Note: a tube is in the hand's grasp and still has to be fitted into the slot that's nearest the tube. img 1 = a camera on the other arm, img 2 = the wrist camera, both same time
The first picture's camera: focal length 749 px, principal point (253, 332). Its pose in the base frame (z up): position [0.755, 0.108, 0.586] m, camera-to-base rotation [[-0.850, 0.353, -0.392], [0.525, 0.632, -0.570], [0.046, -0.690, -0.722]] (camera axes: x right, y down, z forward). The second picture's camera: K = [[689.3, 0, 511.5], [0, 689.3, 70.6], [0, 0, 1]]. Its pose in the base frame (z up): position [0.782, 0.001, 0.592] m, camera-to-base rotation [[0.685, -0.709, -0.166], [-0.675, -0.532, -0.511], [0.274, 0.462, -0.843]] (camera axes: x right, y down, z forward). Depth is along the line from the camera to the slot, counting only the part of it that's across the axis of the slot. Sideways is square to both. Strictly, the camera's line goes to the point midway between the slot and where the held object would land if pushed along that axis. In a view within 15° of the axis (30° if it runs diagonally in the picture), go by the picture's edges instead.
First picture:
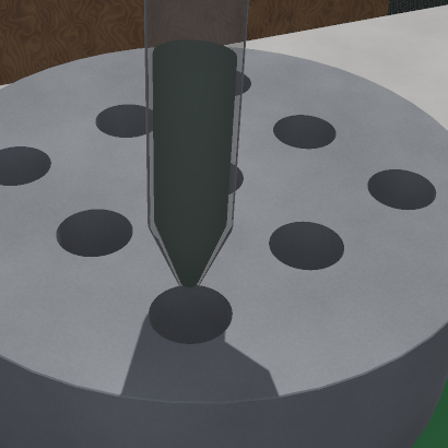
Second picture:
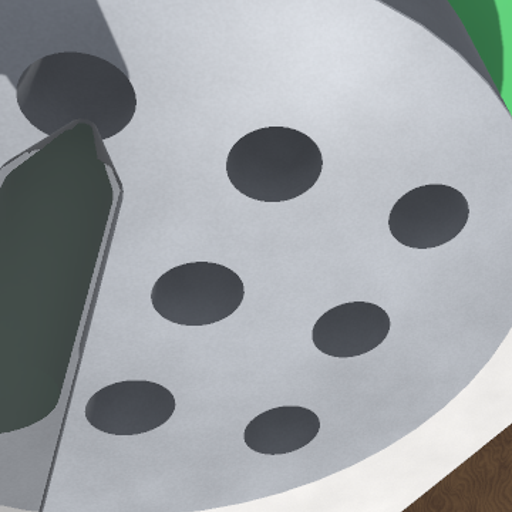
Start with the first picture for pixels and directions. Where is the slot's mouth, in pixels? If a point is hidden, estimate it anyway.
(190, 313)
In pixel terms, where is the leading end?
(188, 284)
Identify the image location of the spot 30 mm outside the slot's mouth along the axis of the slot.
(188, 221)
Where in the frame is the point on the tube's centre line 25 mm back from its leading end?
(191, 200)
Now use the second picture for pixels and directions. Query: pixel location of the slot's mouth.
(77, 98)
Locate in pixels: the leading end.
(82, 128)
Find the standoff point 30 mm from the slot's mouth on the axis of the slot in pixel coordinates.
(33, 184)
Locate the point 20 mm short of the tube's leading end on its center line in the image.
(57, 197)
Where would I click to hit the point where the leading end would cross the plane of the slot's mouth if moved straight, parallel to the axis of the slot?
(90, 112)
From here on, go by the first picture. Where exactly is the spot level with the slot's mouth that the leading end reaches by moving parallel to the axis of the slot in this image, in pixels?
(189, 303)
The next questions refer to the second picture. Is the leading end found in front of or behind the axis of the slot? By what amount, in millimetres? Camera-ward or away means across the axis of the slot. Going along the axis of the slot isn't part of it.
behind, 2 mm
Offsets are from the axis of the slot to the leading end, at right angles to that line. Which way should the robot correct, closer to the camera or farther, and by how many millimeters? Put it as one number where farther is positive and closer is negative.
-2 mm
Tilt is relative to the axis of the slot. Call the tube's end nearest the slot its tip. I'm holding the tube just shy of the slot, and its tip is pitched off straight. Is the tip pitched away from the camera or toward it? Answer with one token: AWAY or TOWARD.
TOWARD
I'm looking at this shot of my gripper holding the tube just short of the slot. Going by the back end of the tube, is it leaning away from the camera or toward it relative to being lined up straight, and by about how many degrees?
Away from the camera, 5.4°
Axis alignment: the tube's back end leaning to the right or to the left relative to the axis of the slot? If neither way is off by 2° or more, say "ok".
right
